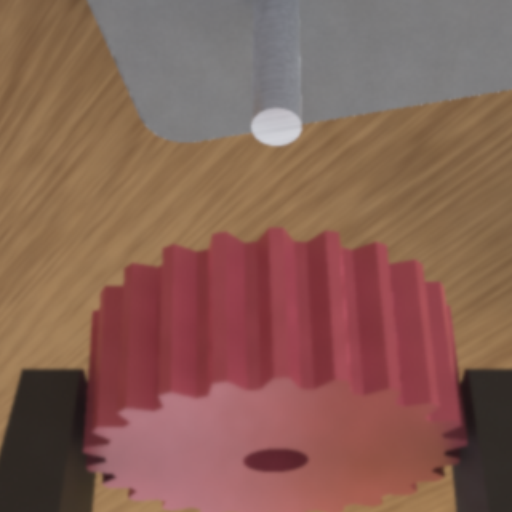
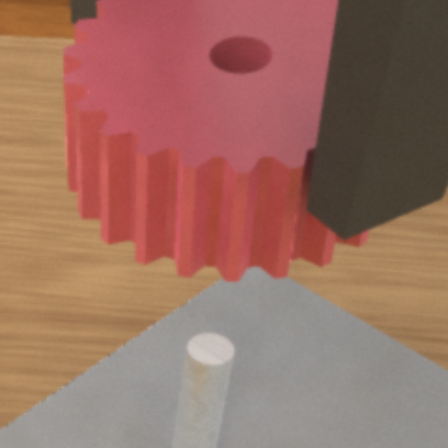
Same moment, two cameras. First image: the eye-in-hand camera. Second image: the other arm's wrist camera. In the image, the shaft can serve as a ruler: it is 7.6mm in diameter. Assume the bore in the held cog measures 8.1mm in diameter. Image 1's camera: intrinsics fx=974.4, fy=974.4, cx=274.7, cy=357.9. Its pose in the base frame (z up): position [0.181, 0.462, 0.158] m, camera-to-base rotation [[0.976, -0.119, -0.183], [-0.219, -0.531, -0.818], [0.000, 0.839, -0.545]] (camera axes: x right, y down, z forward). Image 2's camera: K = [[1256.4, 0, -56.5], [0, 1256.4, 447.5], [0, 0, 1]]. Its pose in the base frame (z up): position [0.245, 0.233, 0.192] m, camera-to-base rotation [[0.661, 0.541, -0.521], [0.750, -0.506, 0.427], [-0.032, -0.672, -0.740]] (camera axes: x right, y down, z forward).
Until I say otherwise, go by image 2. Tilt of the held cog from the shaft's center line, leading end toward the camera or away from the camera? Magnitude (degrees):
Away, 5 degrees
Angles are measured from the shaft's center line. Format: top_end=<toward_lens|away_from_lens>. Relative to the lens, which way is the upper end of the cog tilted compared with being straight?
top_end=toward_lens
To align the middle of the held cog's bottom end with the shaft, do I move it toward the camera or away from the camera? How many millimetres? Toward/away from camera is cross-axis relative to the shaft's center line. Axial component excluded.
Away, 1 mm
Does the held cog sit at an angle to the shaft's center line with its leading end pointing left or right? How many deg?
Right, 3 degrees
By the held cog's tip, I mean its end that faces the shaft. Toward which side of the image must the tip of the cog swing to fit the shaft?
Left
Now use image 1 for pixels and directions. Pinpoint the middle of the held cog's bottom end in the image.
(271, 329)
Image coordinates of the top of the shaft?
(276, 127)
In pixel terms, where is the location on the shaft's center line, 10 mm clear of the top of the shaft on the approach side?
(276, 176)
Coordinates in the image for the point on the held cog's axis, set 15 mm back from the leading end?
(275, 435)
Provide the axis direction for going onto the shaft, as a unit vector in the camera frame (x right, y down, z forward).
[0.00, -0.84, 0.54]
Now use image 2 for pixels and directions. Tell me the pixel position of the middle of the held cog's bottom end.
(230, 165)
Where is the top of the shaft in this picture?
(210, 348)
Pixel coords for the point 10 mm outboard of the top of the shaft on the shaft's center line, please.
(218, 302)
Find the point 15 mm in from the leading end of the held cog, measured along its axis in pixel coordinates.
(238, 76)
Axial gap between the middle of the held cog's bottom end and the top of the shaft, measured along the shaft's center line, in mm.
36 mm
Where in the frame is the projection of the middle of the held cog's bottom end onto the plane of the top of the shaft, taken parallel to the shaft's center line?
(200, 349)
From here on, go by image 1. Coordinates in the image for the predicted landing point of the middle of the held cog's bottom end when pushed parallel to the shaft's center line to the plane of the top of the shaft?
(272, 134)
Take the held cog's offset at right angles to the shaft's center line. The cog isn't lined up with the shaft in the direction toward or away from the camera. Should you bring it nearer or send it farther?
Nearer
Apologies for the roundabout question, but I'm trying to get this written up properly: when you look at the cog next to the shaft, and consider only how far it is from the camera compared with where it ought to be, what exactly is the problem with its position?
It's too far from the camera
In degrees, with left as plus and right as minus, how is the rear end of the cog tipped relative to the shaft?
-2°
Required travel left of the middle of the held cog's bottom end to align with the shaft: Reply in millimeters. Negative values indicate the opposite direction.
-1
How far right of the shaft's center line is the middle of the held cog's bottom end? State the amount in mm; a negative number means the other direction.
-1
